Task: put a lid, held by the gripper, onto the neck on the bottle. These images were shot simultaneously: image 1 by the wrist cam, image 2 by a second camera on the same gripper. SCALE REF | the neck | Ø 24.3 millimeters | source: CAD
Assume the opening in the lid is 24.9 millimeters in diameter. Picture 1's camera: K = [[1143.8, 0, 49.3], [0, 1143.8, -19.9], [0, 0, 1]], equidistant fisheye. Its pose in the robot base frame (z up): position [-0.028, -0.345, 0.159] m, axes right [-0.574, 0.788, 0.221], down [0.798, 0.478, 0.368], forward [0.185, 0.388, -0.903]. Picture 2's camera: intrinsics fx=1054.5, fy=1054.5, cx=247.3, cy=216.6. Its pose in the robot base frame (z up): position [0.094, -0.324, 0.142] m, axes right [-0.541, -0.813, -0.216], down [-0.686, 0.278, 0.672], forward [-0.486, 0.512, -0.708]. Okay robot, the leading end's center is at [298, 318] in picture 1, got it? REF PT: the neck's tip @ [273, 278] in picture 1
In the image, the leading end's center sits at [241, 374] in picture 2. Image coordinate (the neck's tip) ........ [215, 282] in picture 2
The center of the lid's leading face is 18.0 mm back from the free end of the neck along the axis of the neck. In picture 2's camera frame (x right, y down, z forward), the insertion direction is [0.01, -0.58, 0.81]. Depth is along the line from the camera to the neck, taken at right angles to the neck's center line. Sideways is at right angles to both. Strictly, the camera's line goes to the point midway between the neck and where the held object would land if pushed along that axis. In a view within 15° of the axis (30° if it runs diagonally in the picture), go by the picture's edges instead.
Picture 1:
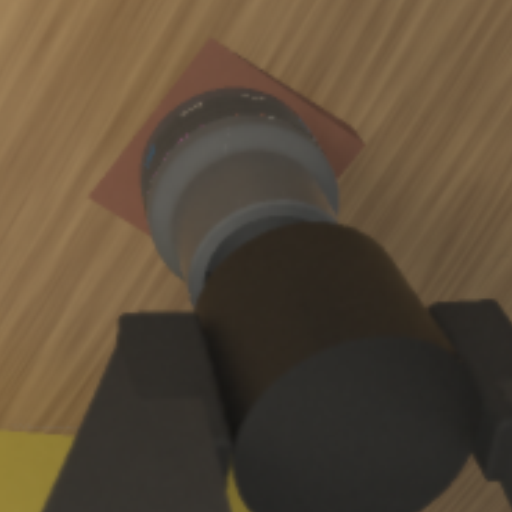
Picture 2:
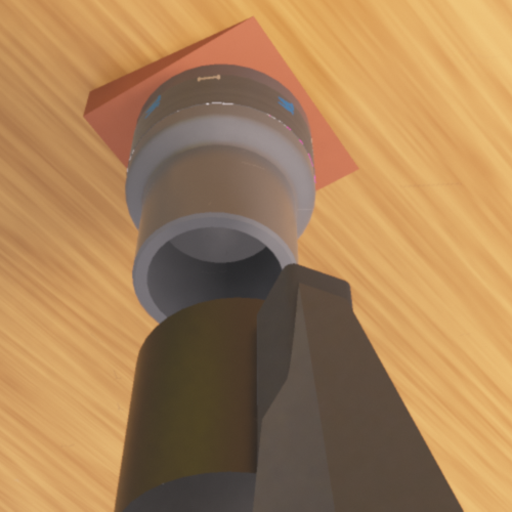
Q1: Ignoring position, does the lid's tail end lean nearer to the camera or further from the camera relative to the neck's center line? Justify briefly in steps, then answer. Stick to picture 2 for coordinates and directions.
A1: Leading end at [241, 374]
20 mm back along its center line: [236, 499]
If it were straight, that would be at [238, 496]
The difference has a component of 3.2 px further from the camera
At about 5.66 px/mm, that's 3.2 / 5.66 = 0.6 mm
Its tail end leans asin(0.6 / 20) = 2° that way, so its leading end points nearer to the camera
Answer: further
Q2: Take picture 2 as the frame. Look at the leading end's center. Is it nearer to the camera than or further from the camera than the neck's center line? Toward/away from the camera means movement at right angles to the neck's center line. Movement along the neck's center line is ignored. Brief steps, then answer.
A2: Picture 2: leading end at [241, 374], neck at [215, 282]
Picture 1: leading end at [298, 318], neck at [273, 278]
Let g be the gap along the axis, d the offset away from picture 2's camera, and s the offset to the right in picture 2
s ≈ 4.0 mm
In picture 2 it looks 11.9 mm out along the axis: 0.63 g + 0.77 d - 0.02 s = 11.9
In picture 1 it looks 1.1 mm across the axis (right is positive): 1.0 d + 0.07 s = 1.1
Solving: g = 18.0 mm, d = 0.8 mm
Answer: further
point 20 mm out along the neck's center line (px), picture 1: [303, 353]
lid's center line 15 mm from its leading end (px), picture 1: [330, 383]
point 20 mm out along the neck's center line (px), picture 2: [210, 380]
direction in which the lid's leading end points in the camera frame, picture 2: [0.02, -0.61, 0.80]
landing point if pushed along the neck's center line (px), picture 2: [243, 287]
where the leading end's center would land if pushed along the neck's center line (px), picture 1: [271, 253]
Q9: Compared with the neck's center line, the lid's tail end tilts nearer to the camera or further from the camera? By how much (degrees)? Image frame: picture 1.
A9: further, 1°
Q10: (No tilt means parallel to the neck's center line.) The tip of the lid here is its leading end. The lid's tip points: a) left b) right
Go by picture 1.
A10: a
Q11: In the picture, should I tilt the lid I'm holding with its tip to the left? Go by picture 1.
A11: No
